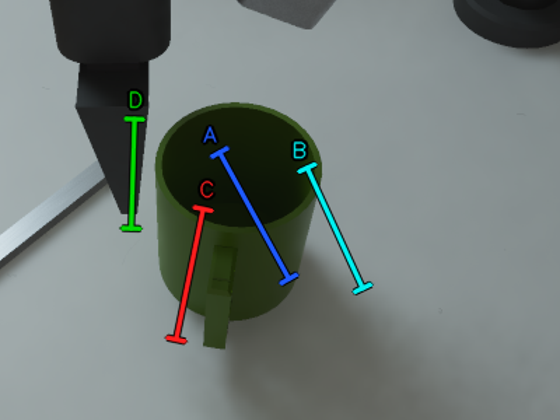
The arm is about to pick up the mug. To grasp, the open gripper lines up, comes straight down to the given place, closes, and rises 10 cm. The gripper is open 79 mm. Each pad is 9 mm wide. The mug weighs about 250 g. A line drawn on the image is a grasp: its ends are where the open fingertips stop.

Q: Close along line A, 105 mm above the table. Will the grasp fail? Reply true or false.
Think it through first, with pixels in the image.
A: Open fingertips: (219, 152) and (288, 278)
Way in: clear.
Between the pads: nothing. They close 11 mm short of it.
Answer: true
